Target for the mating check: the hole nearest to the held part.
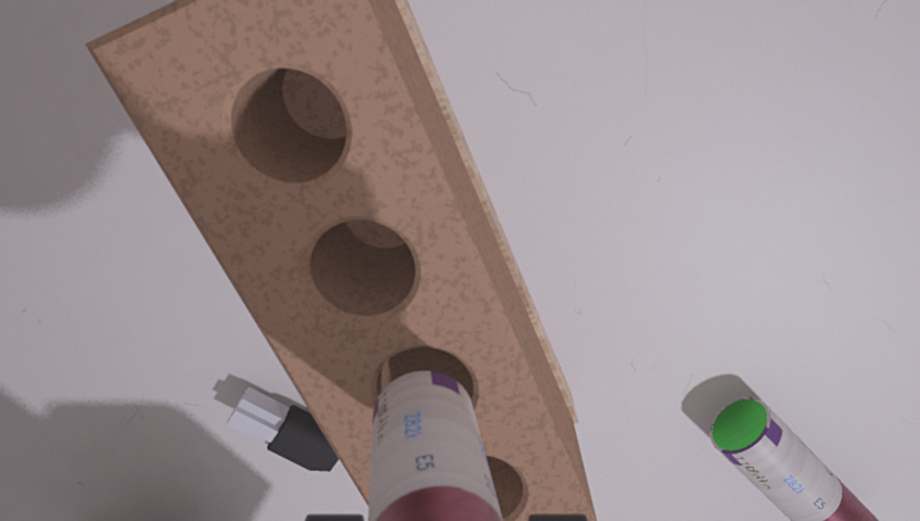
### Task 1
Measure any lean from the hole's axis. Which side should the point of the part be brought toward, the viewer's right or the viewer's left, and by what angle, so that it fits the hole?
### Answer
The viewer's right, 6°

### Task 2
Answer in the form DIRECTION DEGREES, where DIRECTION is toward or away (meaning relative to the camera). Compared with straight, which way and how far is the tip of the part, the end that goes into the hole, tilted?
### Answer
away 9

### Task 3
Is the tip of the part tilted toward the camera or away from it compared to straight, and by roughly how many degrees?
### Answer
Away from the camera, 9°
